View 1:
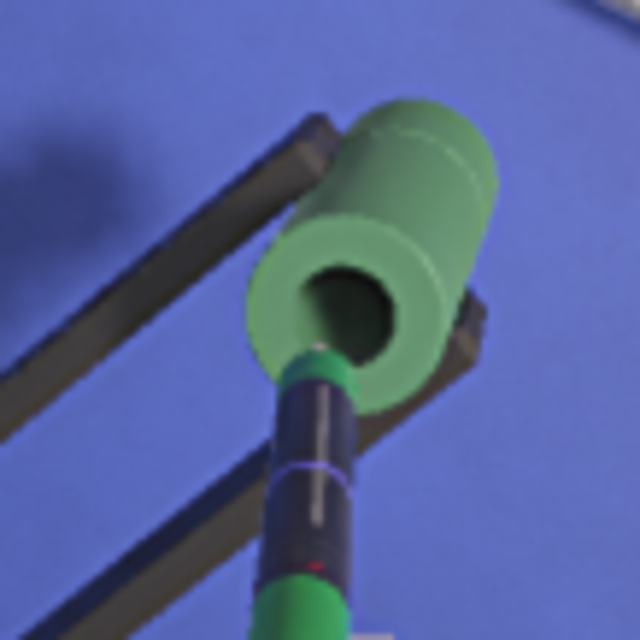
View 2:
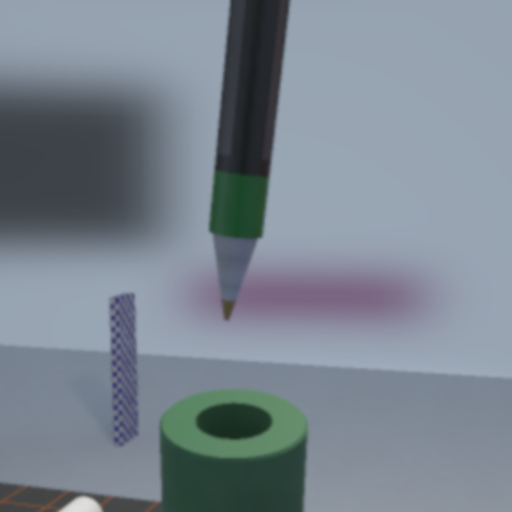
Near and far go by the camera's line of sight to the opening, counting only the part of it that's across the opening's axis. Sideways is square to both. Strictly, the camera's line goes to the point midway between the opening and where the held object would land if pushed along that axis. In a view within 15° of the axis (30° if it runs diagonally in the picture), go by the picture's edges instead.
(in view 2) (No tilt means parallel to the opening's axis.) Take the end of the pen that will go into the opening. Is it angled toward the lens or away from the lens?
Toward the lens
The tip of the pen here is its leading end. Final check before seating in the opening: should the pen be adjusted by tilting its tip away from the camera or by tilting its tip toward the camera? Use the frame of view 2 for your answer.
It should be adjusted by tilting its tip 5.1° away from the camera.
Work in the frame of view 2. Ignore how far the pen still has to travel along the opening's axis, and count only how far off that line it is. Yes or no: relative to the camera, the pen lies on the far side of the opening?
Yes
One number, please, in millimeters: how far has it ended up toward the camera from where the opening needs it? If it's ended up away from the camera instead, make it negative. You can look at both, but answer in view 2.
-0.9 mm
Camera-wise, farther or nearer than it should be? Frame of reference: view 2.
Farther
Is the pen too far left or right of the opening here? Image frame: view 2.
left
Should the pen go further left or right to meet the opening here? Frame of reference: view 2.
right
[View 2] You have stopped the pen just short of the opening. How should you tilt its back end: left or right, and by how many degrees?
Left, 5.6°
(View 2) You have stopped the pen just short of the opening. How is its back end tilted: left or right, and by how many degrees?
Right, 5.6°
